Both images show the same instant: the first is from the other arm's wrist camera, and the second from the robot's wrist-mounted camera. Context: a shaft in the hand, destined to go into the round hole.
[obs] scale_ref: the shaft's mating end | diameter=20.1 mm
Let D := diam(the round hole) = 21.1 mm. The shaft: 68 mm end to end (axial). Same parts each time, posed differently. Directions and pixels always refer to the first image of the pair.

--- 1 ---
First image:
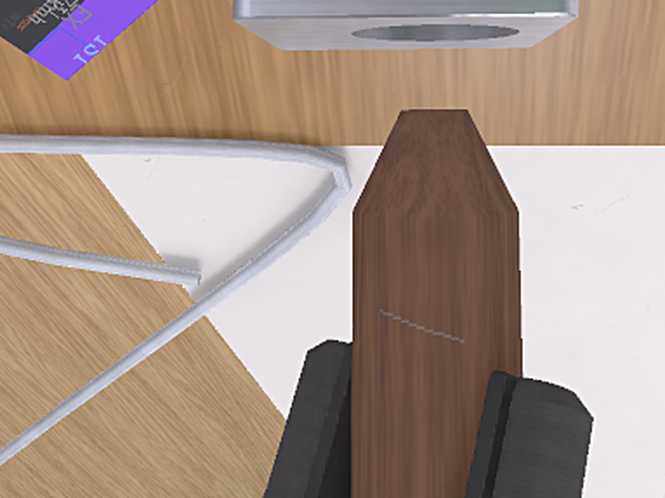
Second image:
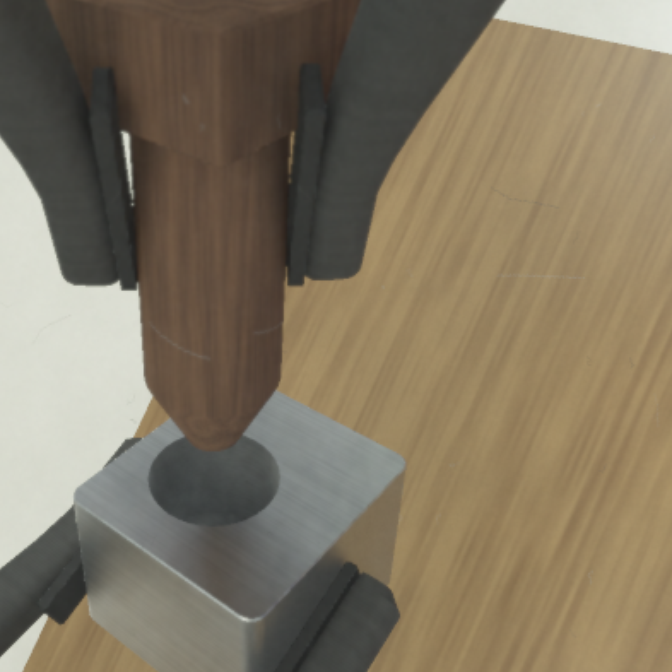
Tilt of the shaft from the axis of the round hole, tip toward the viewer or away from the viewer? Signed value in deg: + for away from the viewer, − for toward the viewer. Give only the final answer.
-1
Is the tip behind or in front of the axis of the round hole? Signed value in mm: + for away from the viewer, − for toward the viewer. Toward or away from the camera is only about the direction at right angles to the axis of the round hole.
0
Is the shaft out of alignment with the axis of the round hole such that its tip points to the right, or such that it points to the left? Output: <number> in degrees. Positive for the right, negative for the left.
0
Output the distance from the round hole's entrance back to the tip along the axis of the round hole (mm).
9

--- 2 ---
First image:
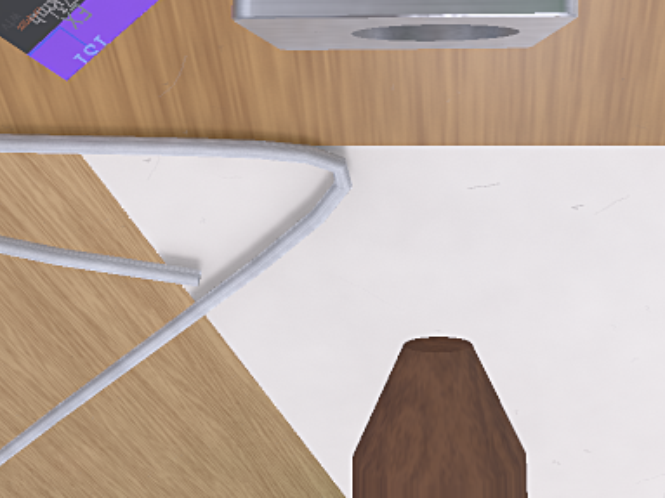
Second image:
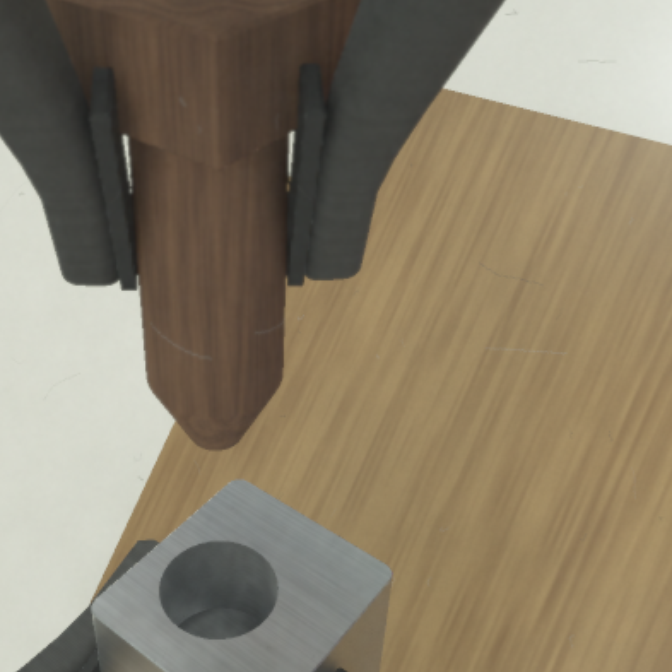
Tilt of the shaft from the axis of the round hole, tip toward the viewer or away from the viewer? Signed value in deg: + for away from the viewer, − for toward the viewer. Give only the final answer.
0
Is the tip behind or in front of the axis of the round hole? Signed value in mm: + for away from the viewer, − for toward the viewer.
0
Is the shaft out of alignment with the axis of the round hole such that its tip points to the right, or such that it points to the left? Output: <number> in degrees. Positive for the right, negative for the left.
0
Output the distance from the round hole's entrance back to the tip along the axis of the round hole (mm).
37
